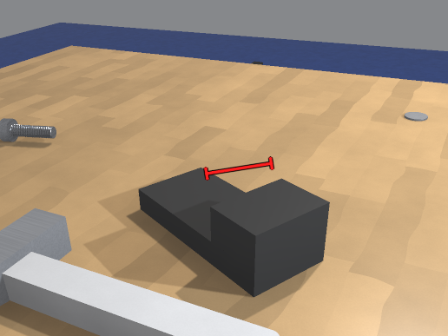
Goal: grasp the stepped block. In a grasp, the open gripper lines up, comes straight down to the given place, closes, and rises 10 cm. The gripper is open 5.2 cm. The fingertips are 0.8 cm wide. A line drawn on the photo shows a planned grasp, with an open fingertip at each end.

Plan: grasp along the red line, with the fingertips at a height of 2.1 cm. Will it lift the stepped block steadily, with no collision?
No
